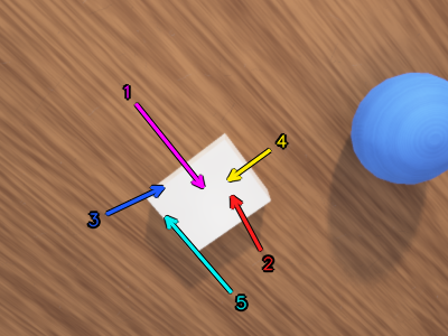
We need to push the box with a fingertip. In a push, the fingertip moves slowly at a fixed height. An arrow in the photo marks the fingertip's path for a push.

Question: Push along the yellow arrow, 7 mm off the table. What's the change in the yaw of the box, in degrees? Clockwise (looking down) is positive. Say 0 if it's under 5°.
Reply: 0
